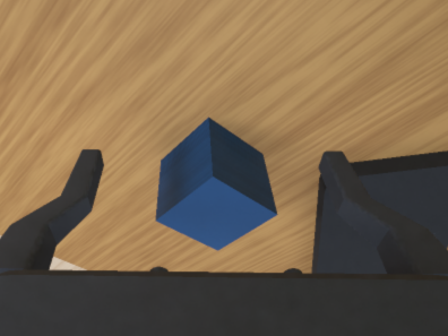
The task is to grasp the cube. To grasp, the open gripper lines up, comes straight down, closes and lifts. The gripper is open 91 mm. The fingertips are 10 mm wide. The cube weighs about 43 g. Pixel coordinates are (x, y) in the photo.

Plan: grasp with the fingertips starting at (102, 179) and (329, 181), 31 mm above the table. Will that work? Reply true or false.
false
